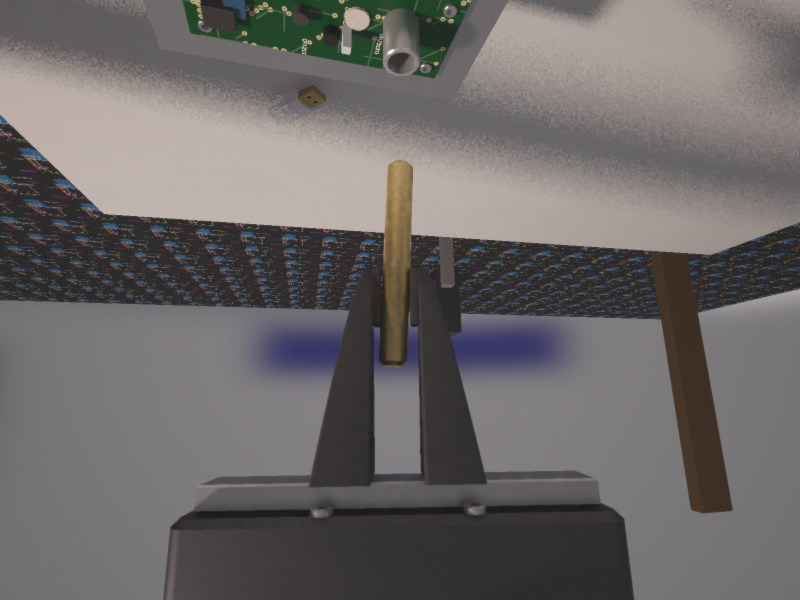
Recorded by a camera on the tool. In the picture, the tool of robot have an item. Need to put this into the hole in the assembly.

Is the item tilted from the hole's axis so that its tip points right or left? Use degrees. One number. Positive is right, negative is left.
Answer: 3
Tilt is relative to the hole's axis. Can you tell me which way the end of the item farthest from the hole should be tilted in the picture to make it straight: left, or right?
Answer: Right
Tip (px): [400, 164]
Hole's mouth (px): [401, 63]
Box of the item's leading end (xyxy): [391, 160, 409, 169]
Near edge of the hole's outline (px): [401, 52]
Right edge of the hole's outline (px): [415, 63]
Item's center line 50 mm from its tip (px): [394, 334]
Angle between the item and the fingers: 3 degrees
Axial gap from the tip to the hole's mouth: 35.1 mm
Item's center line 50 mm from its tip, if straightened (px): [403, 334]
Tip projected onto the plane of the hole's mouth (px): [398, 63]
